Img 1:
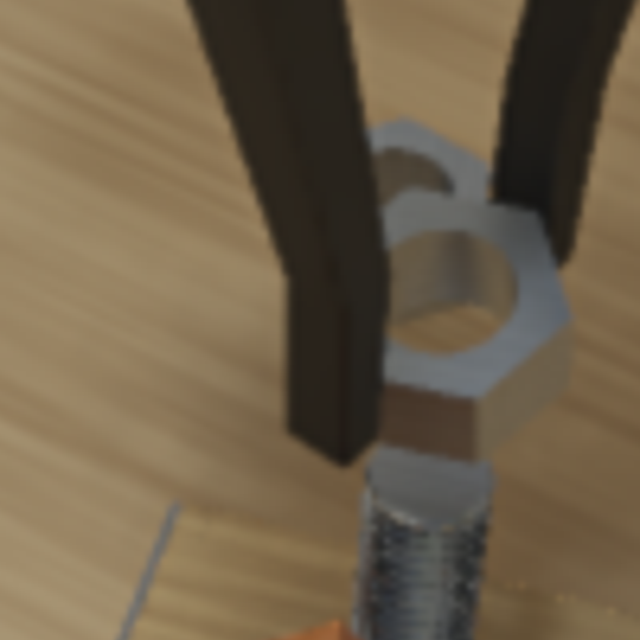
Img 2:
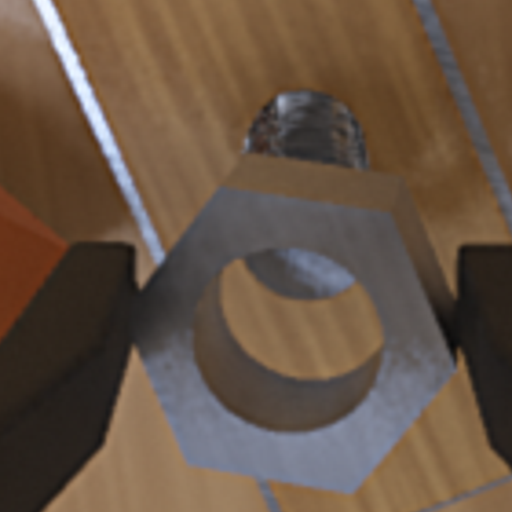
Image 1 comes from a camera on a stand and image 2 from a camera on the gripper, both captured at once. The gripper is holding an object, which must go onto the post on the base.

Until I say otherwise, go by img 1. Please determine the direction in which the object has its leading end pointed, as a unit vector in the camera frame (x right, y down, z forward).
[0.09, 0.44, 0.90]

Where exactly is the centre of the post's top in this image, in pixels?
(430, 473)

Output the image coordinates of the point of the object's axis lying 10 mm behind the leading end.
(443, 310)

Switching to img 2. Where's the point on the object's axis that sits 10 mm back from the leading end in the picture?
(292, 328)

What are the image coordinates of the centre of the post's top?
(306, 234)

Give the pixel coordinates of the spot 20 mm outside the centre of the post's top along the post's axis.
(308, 291)

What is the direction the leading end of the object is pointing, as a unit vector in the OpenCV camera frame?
[0.15, -0.17, 0.97]

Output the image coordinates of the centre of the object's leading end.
(308, 294)

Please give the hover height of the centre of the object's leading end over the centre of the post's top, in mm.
20.4 mm

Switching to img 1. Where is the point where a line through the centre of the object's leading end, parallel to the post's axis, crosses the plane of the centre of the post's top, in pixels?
(431, 474)

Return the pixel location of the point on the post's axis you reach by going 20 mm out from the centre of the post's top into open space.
(442, 362)

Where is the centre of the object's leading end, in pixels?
(444, 361)

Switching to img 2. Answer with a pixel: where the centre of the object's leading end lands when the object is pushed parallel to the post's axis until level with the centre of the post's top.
(306, 236)

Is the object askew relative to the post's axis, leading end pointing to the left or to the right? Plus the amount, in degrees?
right, 8 degrees

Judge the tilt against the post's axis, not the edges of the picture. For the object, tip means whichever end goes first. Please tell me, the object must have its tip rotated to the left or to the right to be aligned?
To the left.
